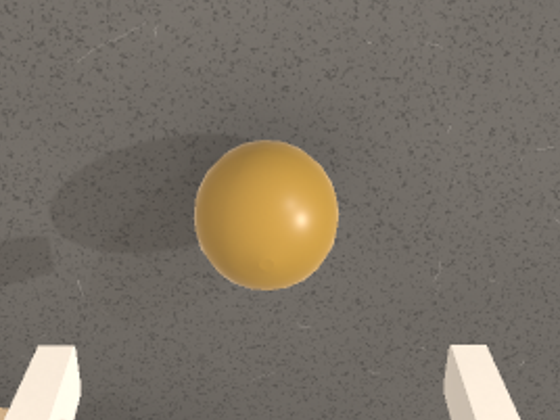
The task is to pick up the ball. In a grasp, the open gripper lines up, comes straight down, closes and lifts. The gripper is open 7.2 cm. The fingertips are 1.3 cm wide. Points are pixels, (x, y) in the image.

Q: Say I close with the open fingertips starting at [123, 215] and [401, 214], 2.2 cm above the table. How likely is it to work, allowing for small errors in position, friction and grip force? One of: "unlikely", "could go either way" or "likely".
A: likely
